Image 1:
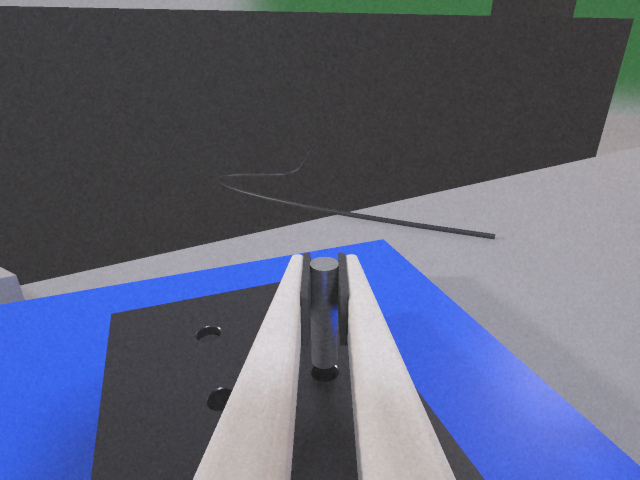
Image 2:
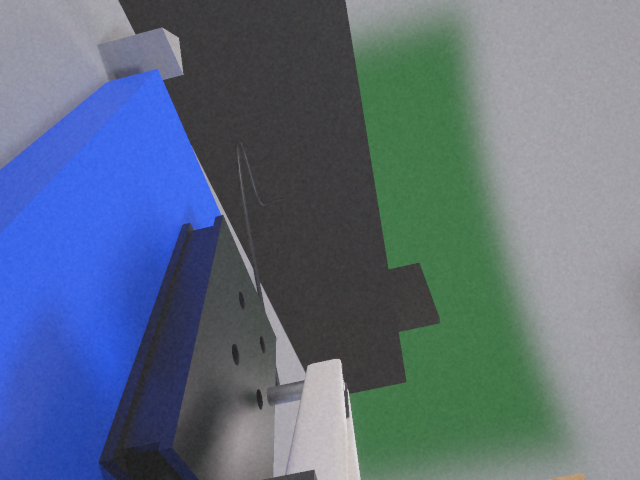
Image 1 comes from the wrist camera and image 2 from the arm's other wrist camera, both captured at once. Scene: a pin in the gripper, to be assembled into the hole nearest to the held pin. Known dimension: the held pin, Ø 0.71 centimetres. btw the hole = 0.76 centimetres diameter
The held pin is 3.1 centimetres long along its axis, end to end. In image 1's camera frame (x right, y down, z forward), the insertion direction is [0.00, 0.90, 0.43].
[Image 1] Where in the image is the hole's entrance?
(324, 371)
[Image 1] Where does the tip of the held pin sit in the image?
(324, 359)
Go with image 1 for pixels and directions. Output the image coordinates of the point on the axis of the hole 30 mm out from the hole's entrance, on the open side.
(324, 280)
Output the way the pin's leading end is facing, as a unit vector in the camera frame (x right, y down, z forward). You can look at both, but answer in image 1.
[0.00, 0.90, 0.43]
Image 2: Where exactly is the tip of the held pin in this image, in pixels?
(269, 396)
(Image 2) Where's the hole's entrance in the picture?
(259, 399)
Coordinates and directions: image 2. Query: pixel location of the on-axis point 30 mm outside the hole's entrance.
(331, 384)
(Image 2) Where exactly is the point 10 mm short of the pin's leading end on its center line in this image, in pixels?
(293, 391)
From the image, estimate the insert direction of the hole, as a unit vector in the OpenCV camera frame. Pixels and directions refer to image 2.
[-0.97, 0.22, 0.07]
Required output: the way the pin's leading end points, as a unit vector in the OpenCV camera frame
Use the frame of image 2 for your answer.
[-0.97, 0.22, 0.07]
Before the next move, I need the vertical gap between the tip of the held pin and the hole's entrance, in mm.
4.0
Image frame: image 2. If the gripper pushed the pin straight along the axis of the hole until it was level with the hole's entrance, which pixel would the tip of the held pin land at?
(259, 398)
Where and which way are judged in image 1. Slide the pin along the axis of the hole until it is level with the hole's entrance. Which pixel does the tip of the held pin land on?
(324, 371)
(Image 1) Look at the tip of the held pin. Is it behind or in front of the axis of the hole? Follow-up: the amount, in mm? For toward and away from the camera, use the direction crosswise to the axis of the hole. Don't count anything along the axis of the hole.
0.2 mm behind
